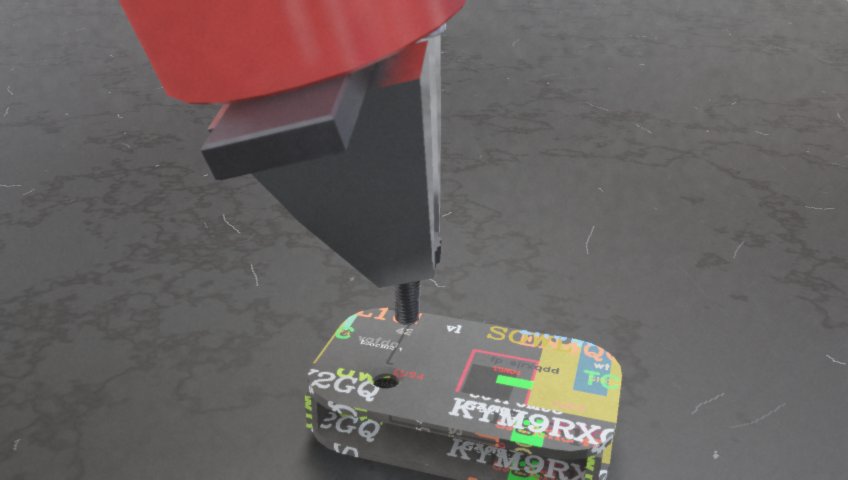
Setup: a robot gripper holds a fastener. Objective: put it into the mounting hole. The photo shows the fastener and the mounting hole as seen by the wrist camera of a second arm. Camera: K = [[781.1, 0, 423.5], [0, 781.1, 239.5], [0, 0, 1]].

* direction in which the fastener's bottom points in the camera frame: [-0.03, 0.84, 0.54]
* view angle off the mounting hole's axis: 54°
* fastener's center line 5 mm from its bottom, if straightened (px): (407, 299)

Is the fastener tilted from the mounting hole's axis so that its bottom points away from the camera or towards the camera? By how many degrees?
away, 6°
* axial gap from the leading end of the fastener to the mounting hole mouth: 16.6 mm
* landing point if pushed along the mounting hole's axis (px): (406, 375)

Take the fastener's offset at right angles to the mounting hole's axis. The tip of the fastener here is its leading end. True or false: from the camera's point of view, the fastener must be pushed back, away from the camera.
False

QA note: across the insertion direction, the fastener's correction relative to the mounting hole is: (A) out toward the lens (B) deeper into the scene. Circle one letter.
A
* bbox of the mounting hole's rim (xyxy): [372, 369, 398, 385]
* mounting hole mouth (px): (385, 377)

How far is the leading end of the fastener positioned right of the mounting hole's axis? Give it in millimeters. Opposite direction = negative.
5.0
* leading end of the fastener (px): (406, 317)
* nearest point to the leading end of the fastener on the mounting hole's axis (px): (385, 319)
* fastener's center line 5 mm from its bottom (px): (407, 300)
